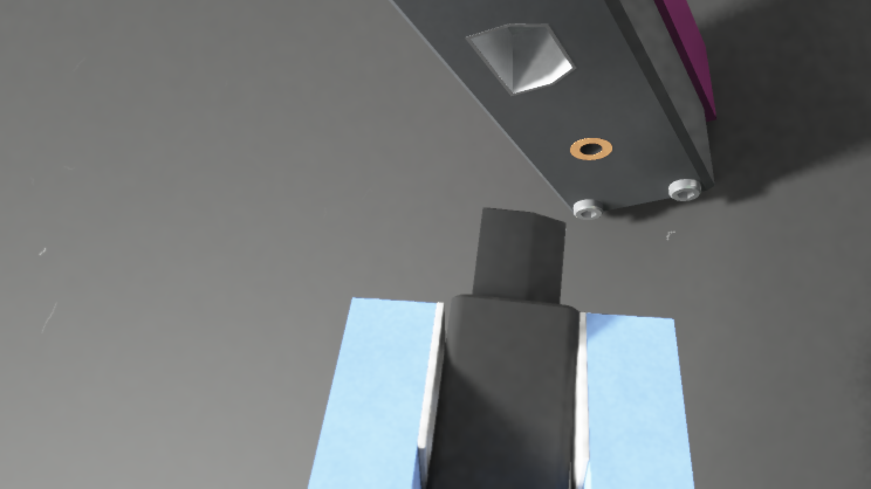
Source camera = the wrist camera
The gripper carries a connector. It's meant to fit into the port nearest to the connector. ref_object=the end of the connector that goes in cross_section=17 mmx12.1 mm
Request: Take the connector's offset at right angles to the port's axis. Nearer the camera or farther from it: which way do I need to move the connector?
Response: Nearer the camera.
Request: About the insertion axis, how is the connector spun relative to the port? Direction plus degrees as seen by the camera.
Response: CW 25.8°
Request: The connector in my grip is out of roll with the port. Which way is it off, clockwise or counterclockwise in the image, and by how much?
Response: Clockwise, by 25.8°.
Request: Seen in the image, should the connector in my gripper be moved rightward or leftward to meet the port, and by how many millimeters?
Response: Rightward, 0.8 mm
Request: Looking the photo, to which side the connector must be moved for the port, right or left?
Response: Right
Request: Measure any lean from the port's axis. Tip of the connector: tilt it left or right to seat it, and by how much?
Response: Left by 6.2°
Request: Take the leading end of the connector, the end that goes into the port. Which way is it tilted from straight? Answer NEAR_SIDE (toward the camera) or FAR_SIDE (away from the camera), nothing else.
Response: NEAR_SIDE
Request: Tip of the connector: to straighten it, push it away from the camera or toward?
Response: Away
